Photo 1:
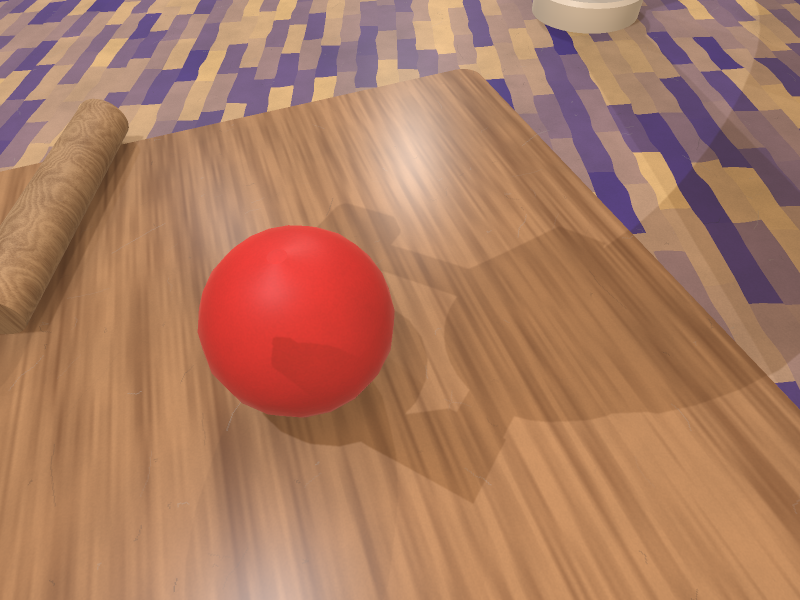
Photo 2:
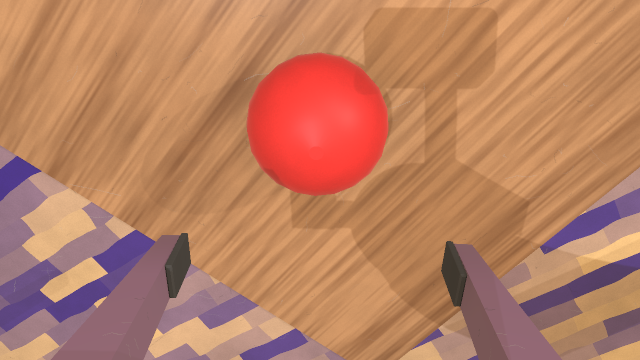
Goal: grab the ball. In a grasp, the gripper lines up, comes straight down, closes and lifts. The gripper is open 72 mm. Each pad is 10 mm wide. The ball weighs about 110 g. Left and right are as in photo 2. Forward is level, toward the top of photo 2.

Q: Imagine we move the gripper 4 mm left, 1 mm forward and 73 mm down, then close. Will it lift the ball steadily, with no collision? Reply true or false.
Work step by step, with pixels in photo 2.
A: Open fingertips: (224, 145) and (394, 151)
Their height above the table: 75 mm
Way in: clear.
Between the pads: nothing. They close 4 mm short of it.
Answer: false

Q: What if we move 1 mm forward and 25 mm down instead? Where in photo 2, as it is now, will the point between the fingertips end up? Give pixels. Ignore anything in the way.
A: (318, 206)

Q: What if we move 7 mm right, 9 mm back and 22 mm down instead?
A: (338, 236)
